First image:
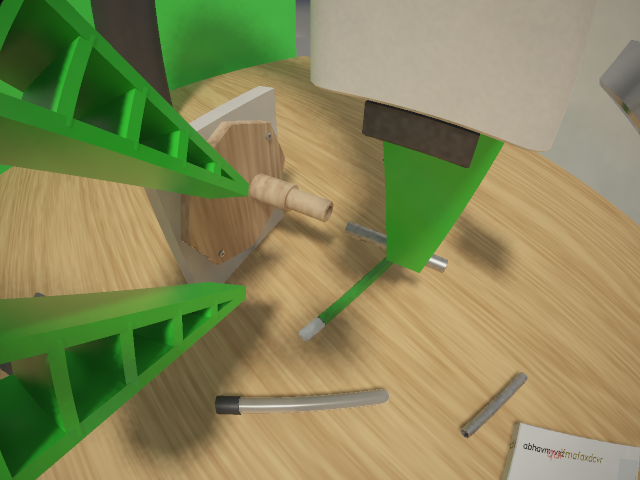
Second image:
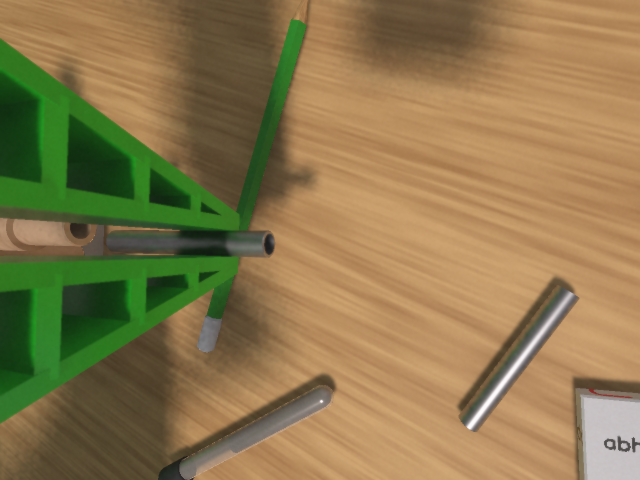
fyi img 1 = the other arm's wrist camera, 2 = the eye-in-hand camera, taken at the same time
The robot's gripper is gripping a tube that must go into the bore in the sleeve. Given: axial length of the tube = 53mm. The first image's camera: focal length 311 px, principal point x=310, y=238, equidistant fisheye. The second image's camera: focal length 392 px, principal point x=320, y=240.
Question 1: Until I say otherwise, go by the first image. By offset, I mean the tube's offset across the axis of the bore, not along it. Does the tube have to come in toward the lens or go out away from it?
out

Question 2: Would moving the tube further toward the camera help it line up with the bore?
No

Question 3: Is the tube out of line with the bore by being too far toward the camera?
Yes

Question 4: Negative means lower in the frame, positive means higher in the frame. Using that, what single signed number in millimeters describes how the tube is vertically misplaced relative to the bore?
-4 mm

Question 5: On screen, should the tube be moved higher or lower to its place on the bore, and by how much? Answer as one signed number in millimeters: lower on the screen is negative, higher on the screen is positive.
+4 mm

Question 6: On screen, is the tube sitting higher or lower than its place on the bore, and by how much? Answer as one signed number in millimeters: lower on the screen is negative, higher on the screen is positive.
-4 mm
